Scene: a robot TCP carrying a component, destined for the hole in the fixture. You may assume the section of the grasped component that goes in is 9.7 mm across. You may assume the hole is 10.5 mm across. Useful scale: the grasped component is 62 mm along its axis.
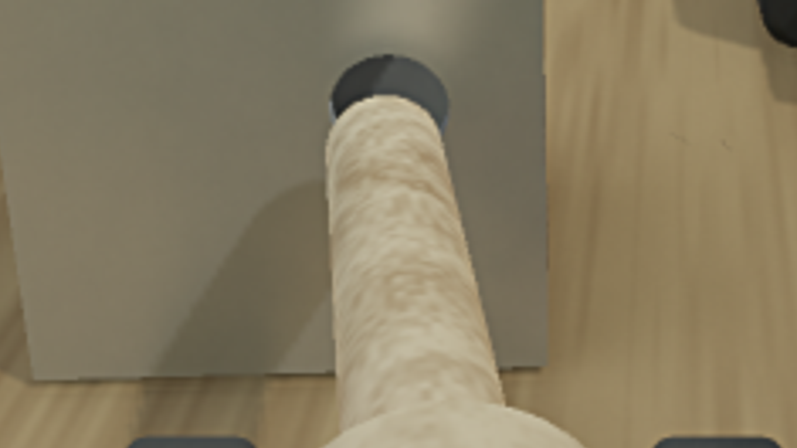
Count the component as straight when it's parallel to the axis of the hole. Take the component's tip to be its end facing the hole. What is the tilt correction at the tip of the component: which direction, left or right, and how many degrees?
Right, 5°
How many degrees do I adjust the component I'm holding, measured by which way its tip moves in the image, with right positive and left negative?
5°
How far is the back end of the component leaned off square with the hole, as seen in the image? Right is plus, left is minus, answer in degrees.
5°
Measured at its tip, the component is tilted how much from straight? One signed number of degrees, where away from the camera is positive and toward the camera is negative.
+7°
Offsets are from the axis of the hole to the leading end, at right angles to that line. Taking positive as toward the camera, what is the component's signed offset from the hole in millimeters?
-1 mm
